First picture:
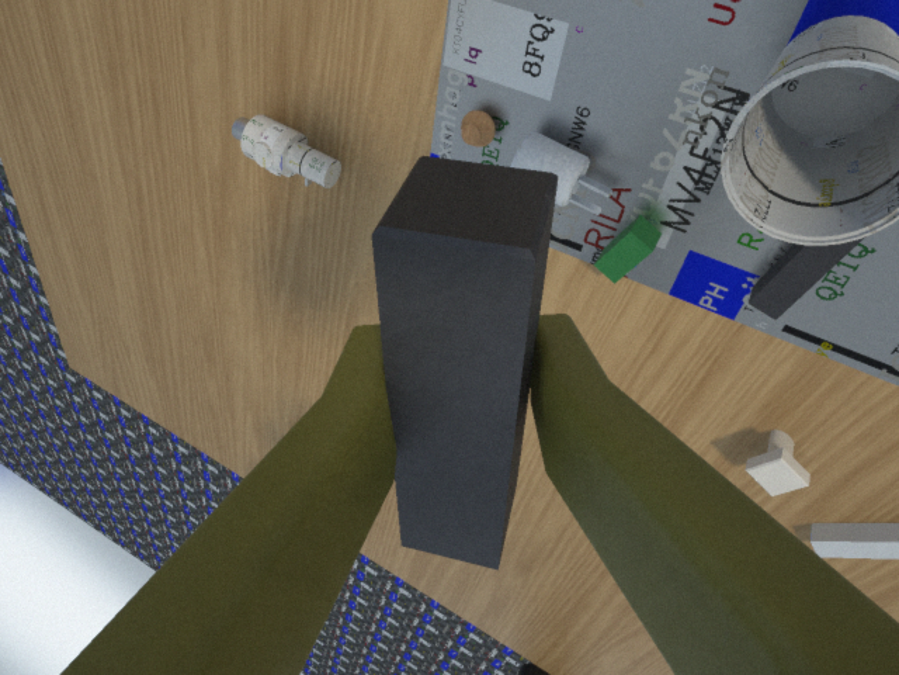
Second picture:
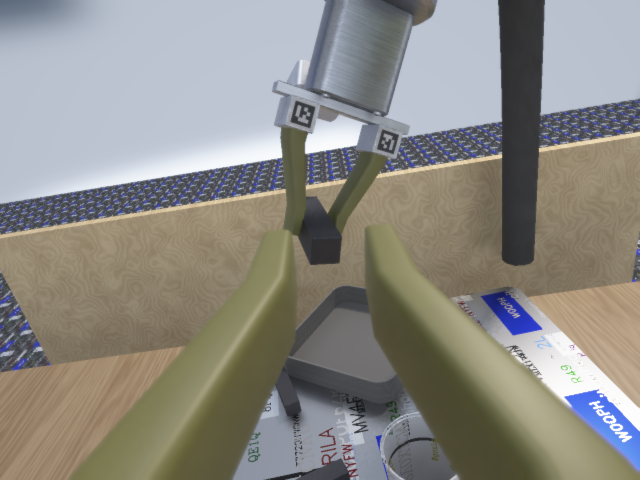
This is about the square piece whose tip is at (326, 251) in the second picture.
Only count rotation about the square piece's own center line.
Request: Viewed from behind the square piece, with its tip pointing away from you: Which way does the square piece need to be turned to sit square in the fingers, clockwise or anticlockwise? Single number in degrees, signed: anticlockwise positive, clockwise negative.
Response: 16

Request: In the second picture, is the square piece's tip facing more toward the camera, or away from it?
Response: toward

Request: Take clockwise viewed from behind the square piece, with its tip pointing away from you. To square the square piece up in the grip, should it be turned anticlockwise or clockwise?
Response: anticlockwise
